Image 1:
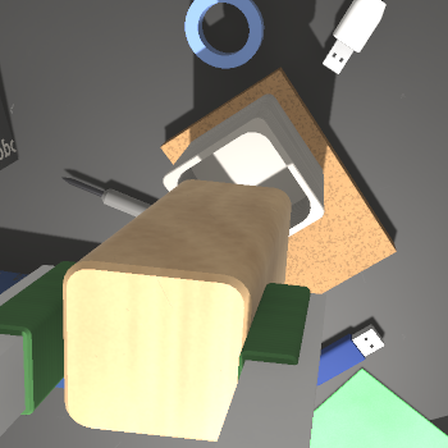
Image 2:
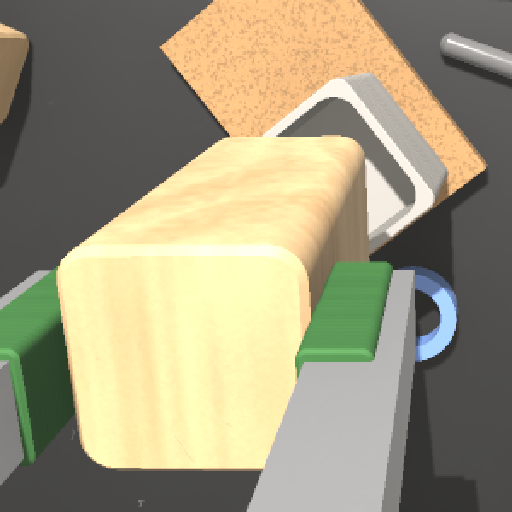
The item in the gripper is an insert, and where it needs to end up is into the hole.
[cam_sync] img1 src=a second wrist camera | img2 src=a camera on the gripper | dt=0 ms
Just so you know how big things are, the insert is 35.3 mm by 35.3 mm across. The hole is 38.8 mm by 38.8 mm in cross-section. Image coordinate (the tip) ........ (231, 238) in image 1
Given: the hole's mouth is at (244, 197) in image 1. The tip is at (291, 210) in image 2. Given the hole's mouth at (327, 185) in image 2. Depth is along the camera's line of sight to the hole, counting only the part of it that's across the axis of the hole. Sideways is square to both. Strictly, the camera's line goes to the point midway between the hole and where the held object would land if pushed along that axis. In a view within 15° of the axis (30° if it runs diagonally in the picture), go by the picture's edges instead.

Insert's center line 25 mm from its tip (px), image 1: (213, 266)
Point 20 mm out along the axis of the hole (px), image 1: (237, 217)
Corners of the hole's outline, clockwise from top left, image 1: (168, 181), (258, 124), (318, 212), (231, 263)
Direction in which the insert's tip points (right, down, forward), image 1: [0.03, -0.25, 0.97]
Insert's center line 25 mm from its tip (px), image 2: (266, 247)
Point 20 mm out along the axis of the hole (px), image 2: (310, 199)
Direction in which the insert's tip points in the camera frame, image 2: [0.03, -0.25, 0.97]
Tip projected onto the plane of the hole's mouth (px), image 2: (327, 184)
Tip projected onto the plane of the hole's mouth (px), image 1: (245, 198)

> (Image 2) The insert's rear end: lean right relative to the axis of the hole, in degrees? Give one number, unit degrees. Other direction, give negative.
4

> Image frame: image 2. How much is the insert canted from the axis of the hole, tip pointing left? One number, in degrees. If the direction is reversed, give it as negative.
4

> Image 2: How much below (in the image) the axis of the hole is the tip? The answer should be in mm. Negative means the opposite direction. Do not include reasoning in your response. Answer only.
-0.5

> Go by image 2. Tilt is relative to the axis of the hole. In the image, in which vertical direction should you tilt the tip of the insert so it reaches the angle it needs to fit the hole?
Down

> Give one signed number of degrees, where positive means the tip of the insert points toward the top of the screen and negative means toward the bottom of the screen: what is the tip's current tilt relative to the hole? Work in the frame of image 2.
6

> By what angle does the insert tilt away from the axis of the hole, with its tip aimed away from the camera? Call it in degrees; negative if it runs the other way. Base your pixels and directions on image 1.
5

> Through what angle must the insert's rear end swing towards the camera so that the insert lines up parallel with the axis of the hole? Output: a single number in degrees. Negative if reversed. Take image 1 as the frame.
-5
